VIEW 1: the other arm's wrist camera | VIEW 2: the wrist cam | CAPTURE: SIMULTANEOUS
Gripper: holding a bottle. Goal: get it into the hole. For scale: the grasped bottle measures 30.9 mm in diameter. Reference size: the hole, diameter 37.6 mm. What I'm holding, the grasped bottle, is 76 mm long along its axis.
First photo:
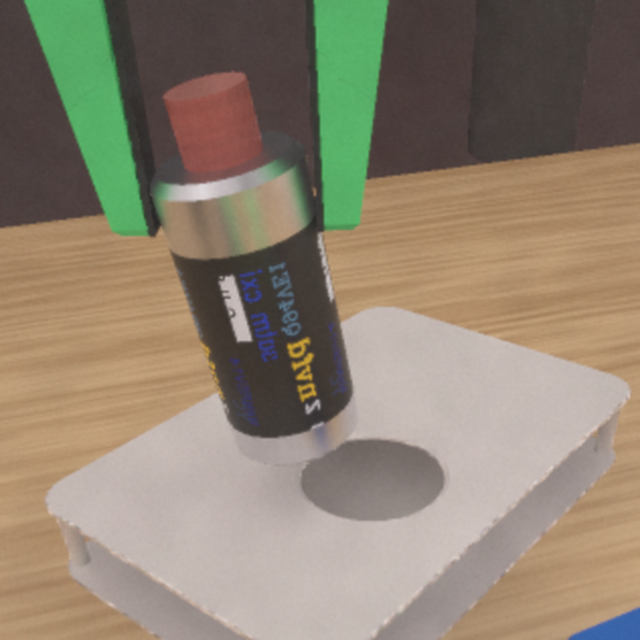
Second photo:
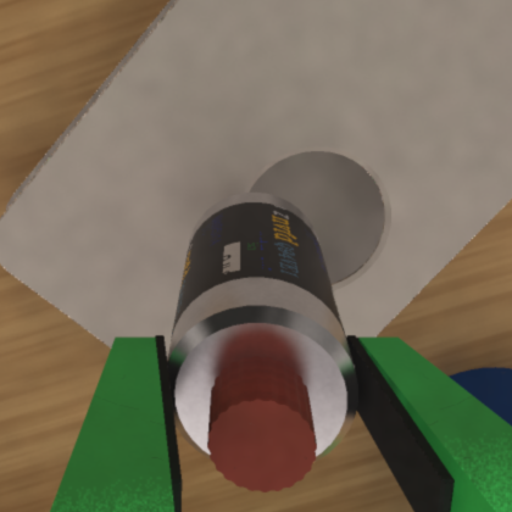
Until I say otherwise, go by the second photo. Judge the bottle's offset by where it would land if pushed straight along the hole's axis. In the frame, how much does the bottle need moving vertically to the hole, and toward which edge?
2.6 mm, toward the top edge

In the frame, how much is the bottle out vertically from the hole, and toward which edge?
2.6 mm, toward the bottom edge

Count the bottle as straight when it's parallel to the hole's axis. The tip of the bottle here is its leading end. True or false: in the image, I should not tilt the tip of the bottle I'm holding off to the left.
False

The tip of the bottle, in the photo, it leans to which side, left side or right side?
right

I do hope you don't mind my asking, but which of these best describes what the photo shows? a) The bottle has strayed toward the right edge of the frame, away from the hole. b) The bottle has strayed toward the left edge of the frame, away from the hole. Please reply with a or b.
b

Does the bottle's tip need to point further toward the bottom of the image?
Yes

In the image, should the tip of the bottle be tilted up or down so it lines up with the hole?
down

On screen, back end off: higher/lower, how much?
Lower, 2°
